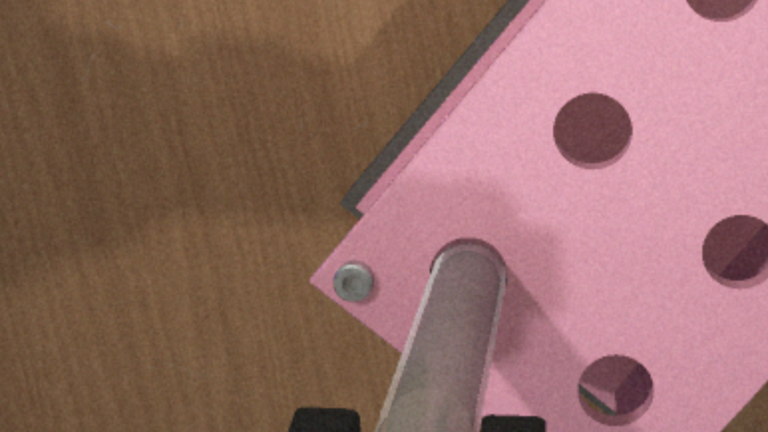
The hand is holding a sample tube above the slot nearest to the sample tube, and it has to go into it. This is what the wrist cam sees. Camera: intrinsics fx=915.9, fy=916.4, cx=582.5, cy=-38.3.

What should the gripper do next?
It's lined up and straight, so slide it straight in.
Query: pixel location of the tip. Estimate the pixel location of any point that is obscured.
[469, 276]
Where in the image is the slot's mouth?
[468, 274]
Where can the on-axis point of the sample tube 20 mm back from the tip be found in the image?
[451, 341]
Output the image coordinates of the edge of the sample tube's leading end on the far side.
[461, 306]
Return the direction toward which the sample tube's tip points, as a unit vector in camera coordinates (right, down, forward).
[0.00, -0.13, 0.99]
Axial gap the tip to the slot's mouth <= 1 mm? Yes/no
yes
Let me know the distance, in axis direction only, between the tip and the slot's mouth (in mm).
0.2 mm
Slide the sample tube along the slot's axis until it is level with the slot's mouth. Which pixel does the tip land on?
[469, 275]
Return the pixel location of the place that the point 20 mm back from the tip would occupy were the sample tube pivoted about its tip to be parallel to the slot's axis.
[451, 341]
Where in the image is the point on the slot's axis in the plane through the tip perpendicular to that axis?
[468, 275]
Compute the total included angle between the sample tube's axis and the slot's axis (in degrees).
0°
